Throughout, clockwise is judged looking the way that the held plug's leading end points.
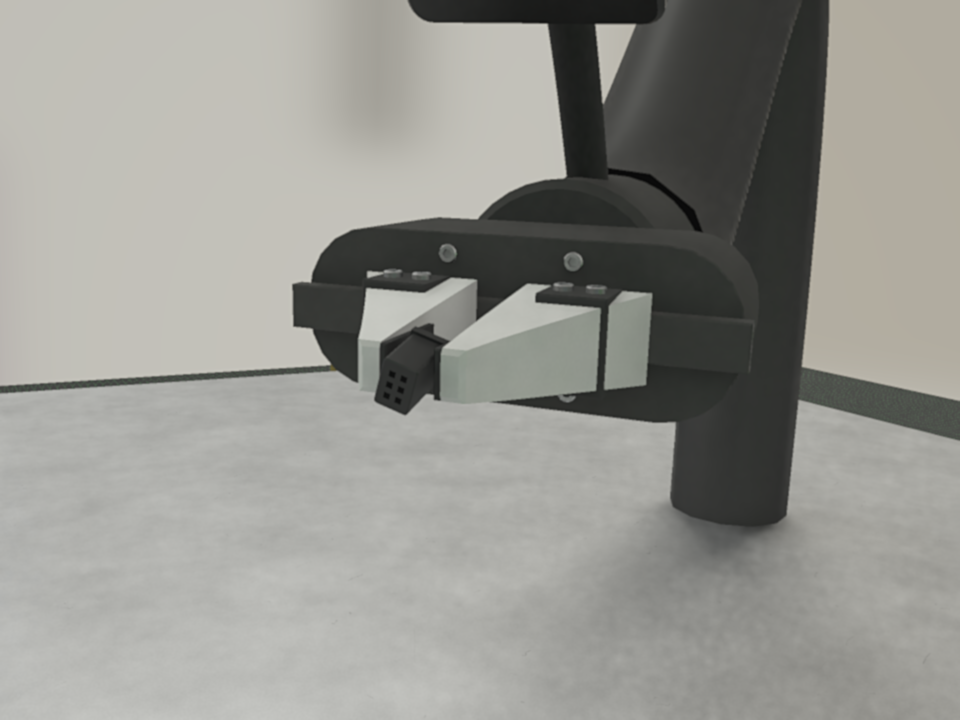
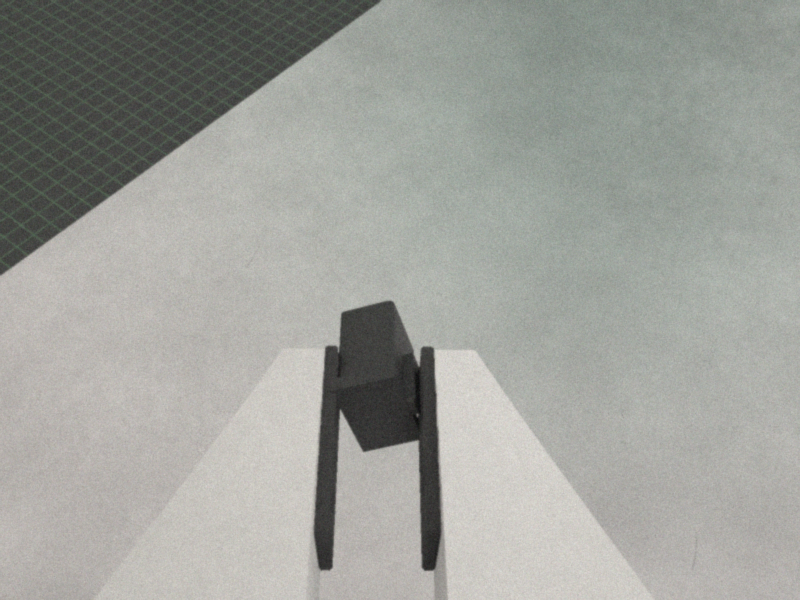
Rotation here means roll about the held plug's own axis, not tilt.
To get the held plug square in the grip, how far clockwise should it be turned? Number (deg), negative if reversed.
18
